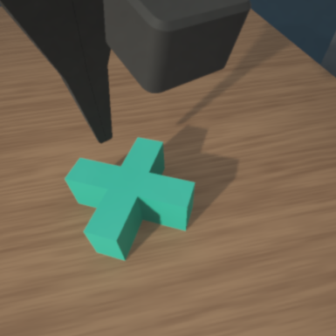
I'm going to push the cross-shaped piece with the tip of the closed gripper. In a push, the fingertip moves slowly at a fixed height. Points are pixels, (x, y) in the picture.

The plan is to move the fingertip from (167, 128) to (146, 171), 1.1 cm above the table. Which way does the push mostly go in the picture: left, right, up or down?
down

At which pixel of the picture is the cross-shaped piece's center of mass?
(132, 193)

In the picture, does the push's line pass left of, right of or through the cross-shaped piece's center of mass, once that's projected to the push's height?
Through it

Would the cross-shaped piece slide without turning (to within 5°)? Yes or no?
Yes
